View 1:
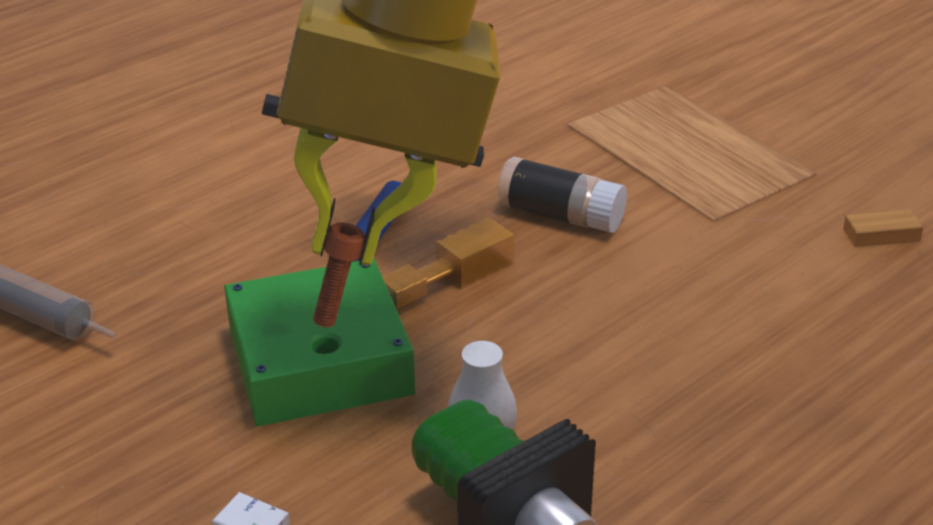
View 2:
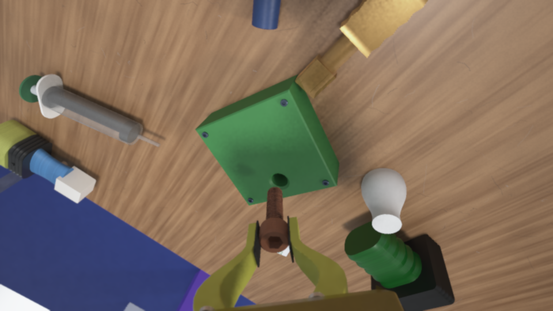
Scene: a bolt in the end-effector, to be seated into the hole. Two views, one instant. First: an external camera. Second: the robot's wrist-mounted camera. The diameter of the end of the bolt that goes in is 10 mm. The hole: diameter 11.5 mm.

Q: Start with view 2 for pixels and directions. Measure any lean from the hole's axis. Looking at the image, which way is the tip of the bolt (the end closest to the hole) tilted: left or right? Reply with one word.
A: left
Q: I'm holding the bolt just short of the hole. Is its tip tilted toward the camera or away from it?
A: Away from the camera.
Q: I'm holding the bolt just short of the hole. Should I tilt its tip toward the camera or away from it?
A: Toward the camera.
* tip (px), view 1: (323, 321)
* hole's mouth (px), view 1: (325, 343)
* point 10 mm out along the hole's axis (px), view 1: (323, 324)
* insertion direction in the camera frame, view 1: [0.01, 0.81, 0.59]
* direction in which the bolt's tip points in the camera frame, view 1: [-0.27, 0.85, 0.46]
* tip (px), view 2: (274, 192)
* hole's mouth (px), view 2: (279, 181)
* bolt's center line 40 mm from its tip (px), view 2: (274, 235)
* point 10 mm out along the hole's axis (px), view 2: (275, 191)
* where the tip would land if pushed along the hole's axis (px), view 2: (279, 181)
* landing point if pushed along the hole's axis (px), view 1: (325, 342)
